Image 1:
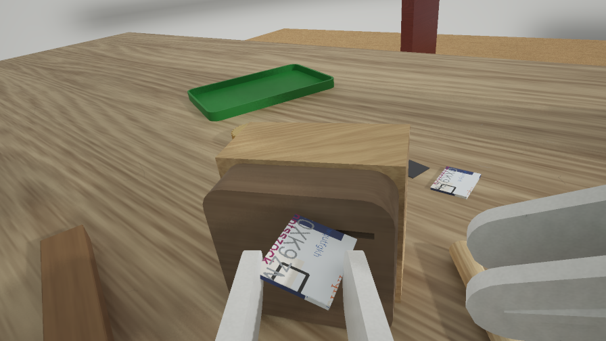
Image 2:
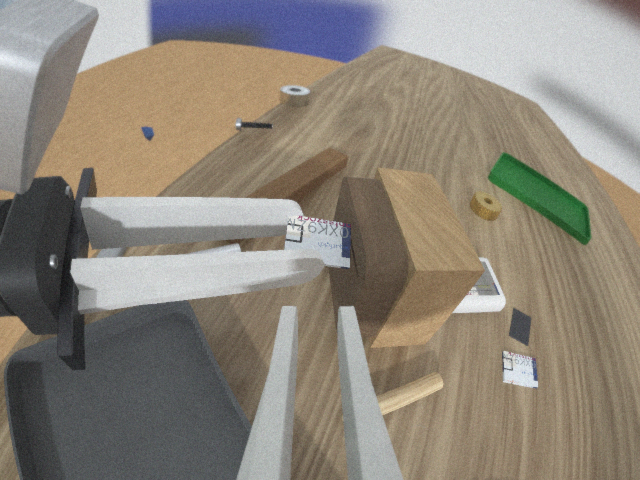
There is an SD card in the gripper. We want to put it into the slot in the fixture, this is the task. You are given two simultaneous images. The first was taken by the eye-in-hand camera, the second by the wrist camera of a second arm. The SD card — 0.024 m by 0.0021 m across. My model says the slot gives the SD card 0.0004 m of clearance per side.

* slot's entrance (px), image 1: [340, 233]
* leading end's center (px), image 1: [325, 228]
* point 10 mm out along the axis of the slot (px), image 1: [334, 251]
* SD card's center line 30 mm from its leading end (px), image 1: [293, 286]
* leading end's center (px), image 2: [350, 246]
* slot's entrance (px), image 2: [354, 258]
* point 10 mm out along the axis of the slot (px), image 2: [334, 257]
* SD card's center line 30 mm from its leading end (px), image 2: [289, 236]
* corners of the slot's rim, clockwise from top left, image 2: [351, 238], [359, 276], [357, 280], [350, 242]
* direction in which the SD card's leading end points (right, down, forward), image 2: [0.98, 0.15, 0.16]
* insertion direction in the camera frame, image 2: [0.99, 0.04, 0.16]
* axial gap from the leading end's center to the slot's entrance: 2.2 mm
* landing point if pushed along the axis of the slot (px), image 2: [354, 246]
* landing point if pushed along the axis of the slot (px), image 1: [326, 224]
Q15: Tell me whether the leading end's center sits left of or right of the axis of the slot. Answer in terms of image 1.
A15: left
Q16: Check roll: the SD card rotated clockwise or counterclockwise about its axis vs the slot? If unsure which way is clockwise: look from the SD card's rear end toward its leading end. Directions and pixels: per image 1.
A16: clockwise
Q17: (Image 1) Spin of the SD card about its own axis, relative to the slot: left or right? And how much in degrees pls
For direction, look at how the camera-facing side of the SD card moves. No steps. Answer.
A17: right, 17°
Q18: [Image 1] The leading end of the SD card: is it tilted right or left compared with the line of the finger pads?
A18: right
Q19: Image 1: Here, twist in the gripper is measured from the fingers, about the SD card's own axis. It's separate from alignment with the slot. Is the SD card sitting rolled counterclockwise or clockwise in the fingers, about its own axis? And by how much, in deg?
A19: clockwise, 12°
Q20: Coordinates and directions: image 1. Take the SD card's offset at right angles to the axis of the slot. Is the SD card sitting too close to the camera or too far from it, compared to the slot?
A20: Too close
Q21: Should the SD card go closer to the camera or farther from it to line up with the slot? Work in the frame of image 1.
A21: Farther
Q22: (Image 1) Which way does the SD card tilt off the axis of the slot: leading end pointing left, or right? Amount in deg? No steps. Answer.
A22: right, 6°
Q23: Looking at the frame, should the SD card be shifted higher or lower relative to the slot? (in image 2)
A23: Lower
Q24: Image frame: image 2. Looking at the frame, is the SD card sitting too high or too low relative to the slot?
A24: Too high
